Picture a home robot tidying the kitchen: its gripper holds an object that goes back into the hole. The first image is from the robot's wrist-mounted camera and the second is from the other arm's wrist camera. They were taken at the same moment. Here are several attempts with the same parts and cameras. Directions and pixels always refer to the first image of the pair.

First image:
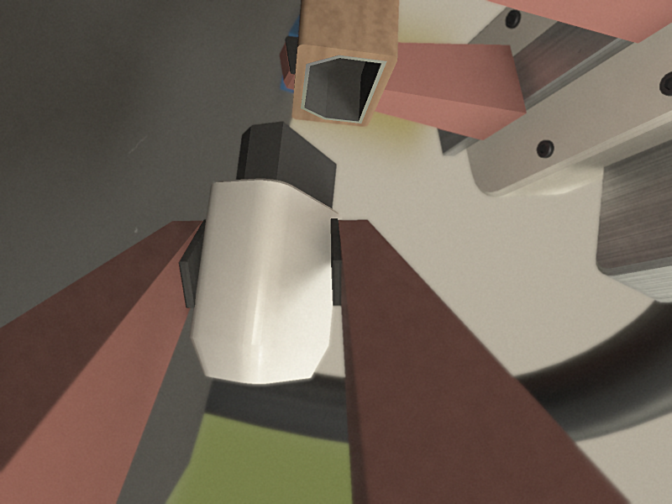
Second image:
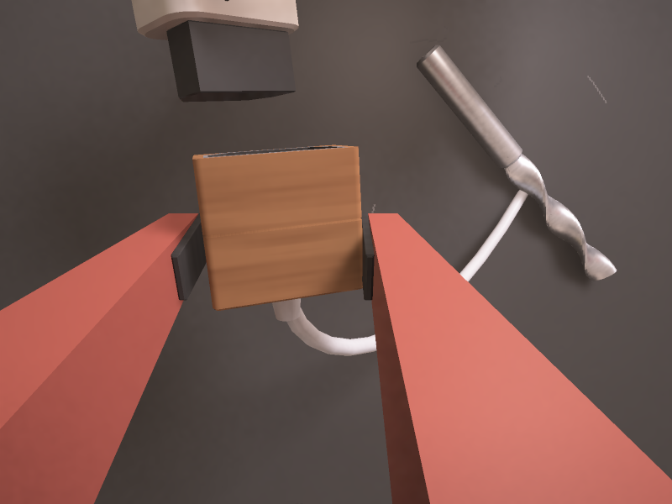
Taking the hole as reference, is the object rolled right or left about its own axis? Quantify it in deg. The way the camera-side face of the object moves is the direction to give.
Left, 33 degrees

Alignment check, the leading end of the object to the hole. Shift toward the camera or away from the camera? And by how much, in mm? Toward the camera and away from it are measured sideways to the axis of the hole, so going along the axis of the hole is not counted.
Toward, 4.4 mm

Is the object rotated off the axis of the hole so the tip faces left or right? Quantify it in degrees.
Right, 2 degrees

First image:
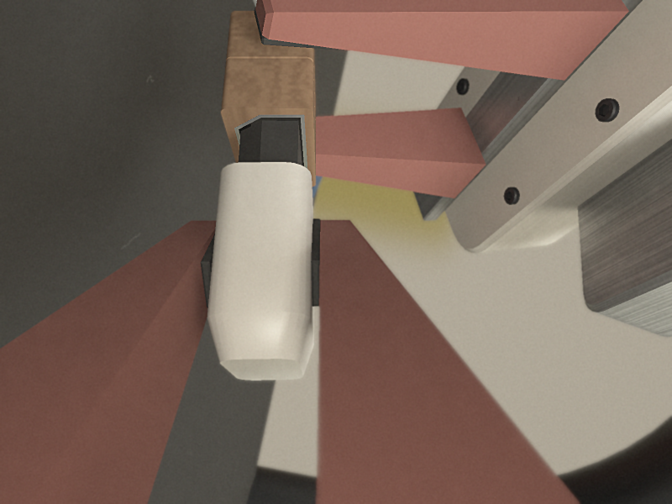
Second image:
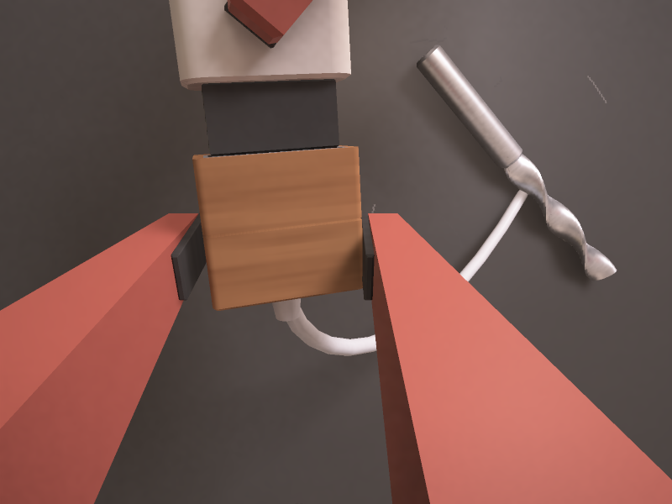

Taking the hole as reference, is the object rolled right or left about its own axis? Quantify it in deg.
0 degrees

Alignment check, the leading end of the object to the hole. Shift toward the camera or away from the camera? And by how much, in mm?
0.0 mm

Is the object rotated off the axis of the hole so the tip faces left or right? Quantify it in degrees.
0 degrees

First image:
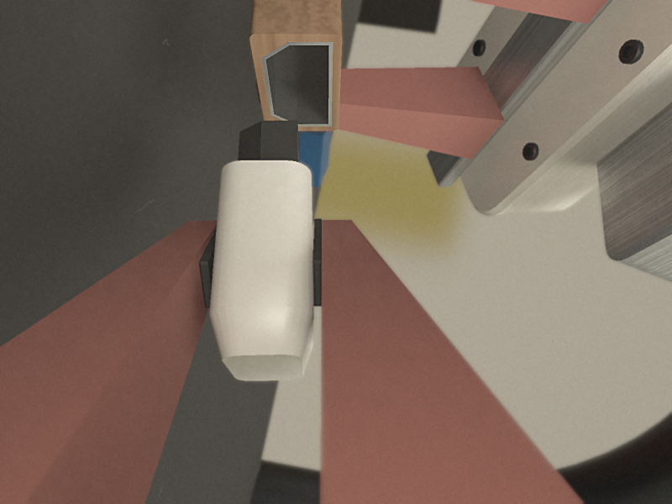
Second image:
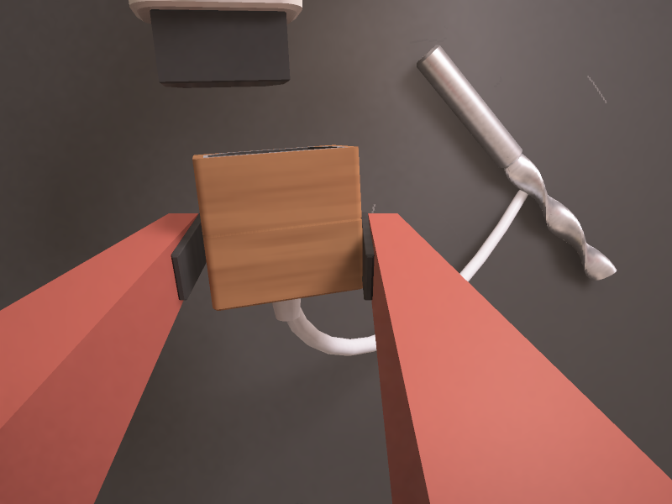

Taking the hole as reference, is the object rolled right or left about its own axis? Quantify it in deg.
Right, 2 degrees

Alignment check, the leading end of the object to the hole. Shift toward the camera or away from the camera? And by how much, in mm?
Toward, 6.6 mm

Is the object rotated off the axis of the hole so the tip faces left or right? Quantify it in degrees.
Left, 1 degree

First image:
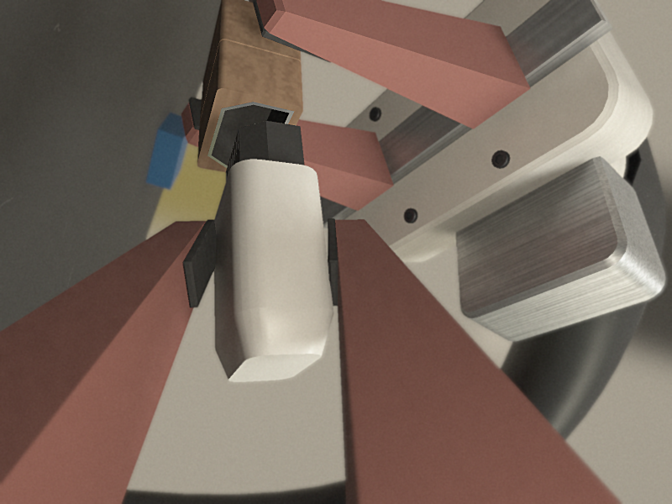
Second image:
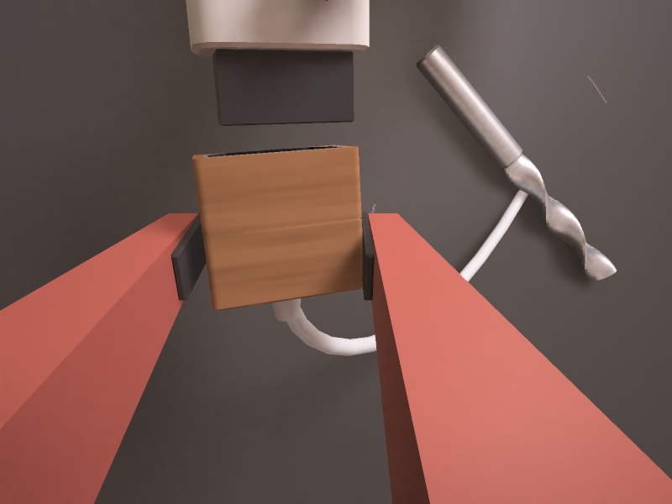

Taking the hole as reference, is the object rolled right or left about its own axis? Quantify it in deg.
Left, 2 degrees

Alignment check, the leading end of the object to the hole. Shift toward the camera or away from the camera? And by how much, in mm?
Away, 1.4 mm

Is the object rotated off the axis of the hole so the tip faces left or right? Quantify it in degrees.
Left, 3 degrees

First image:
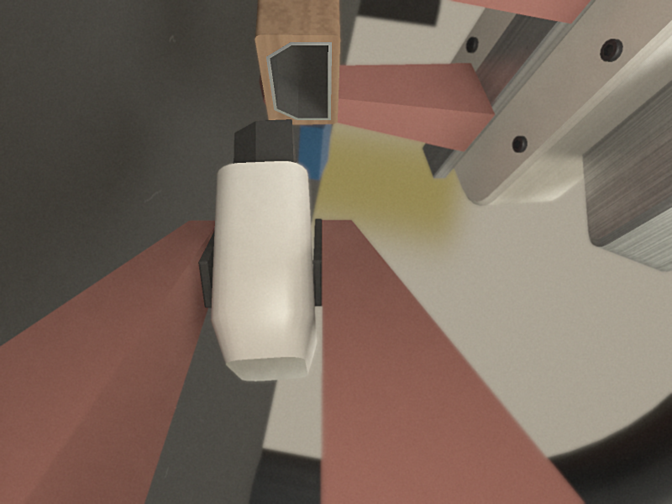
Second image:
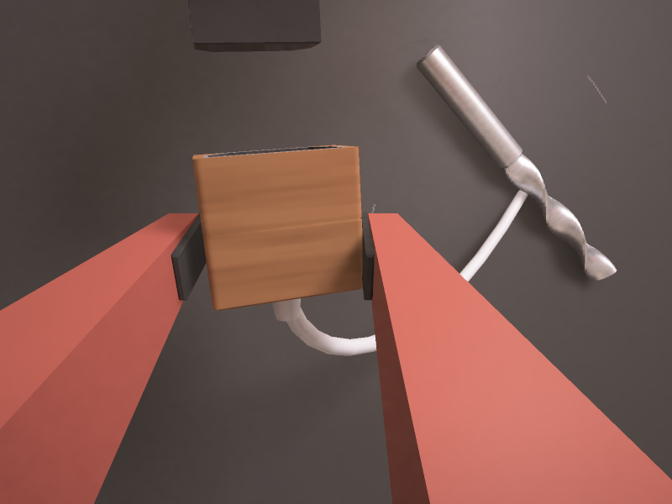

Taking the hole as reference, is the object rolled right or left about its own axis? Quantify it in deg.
0 degrees

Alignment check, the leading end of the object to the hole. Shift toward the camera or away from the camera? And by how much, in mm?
Toward, 0.9 mm

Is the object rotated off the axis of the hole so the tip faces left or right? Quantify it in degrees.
Left, 3 degrees
